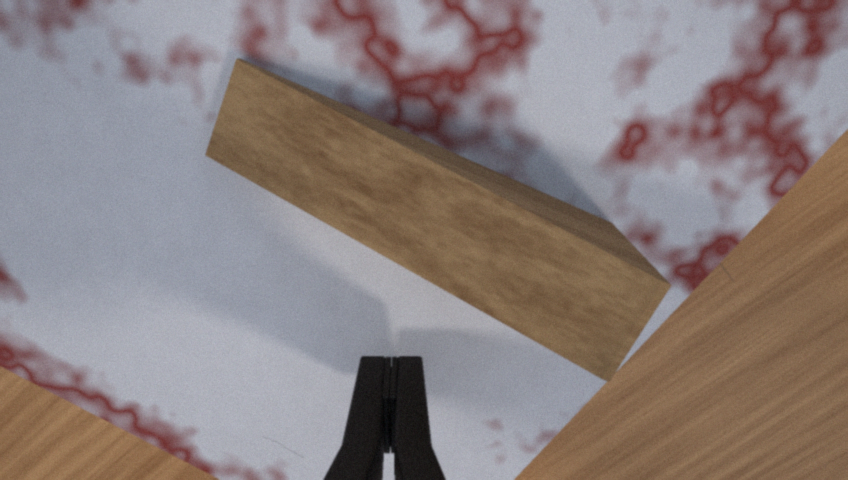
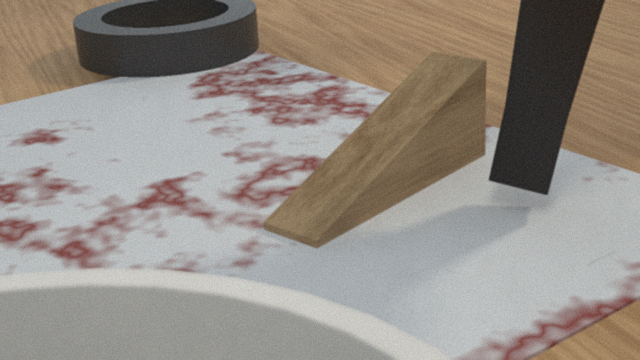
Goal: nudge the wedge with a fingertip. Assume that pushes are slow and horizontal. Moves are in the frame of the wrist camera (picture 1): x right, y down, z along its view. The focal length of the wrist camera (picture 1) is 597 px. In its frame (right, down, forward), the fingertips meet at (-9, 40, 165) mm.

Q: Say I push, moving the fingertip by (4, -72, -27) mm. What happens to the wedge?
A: It slides, and turns clockwise by about 45° (seen from above).
